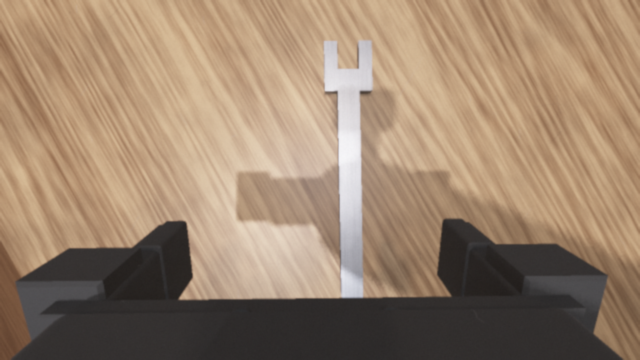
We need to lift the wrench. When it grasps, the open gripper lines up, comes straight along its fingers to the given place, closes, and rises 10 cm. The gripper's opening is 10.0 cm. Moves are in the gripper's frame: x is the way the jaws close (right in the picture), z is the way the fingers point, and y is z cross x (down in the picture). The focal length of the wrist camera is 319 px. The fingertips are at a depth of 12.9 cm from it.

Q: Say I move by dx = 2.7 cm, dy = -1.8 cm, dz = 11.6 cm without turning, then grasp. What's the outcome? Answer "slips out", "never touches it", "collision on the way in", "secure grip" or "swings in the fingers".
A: secure grip
